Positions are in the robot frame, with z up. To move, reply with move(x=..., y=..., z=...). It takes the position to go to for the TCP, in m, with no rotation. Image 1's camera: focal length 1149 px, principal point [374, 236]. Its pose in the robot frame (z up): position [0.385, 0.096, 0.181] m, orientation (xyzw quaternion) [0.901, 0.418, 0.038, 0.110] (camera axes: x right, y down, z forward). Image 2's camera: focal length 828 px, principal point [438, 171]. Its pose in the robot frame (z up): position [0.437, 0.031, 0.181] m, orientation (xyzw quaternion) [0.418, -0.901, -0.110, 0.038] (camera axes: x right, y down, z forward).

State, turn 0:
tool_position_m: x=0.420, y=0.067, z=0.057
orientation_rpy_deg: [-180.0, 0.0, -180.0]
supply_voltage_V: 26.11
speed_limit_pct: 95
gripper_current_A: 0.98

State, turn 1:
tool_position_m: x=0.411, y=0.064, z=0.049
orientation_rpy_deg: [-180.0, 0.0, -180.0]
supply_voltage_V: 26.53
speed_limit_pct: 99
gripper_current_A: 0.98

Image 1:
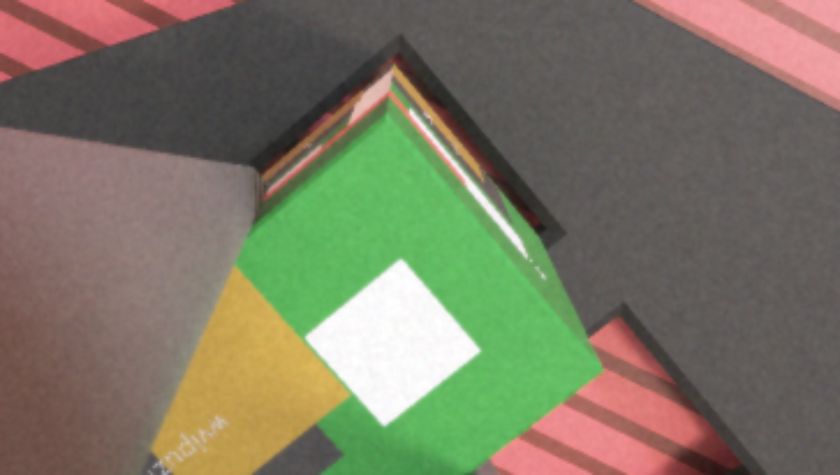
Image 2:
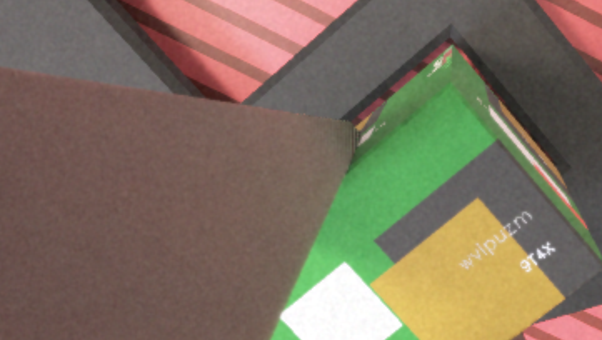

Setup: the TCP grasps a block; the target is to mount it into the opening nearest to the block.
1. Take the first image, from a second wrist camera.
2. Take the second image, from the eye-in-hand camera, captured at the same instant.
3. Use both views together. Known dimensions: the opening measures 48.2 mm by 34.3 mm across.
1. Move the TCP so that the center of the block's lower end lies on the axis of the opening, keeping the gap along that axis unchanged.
move(x=0.411, y=0.065, z=0.049)
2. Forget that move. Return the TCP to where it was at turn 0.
move(x=0.420, y=0.067, z=0.057)
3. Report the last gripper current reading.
0.98 A
